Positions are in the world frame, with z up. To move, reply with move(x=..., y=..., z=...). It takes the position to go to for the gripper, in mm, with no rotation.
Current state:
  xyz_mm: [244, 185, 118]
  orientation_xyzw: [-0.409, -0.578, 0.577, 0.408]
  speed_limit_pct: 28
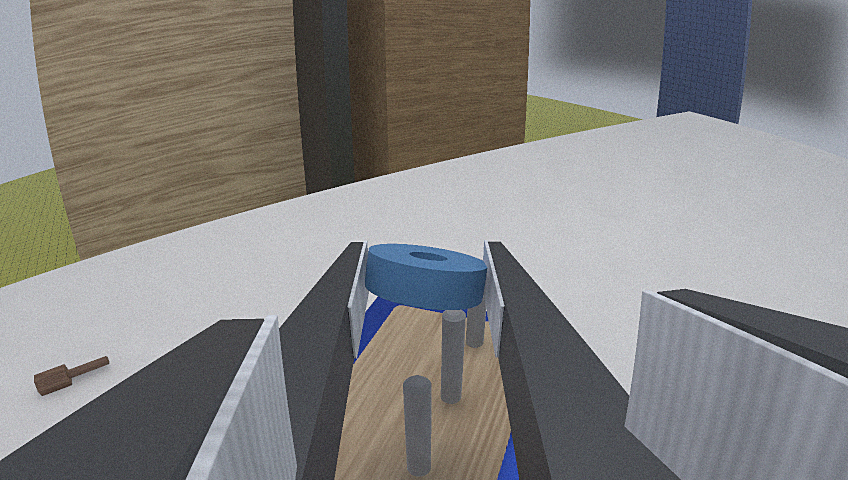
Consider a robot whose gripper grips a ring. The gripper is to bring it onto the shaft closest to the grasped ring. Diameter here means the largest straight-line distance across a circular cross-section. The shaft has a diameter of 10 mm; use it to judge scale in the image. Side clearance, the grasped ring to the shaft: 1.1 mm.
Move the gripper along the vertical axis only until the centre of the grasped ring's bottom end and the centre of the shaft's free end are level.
move(x=244, y=185, z=84)
